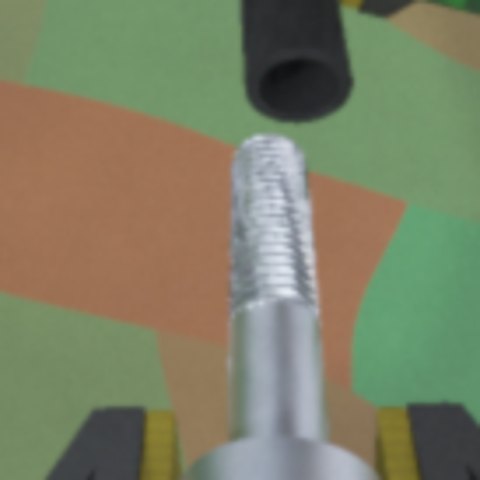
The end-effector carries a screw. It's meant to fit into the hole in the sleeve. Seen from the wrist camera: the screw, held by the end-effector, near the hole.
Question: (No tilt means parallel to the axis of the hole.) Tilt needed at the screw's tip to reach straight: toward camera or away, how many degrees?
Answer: Toward, 12°
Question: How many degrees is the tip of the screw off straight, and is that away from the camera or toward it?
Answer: 12°, away from the camera
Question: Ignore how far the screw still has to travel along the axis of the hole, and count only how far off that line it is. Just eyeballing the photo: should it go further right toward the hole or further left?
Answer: It should go further right.
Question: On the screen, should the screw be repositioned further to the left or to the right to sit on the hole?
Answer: It should be repositioned further to the right.
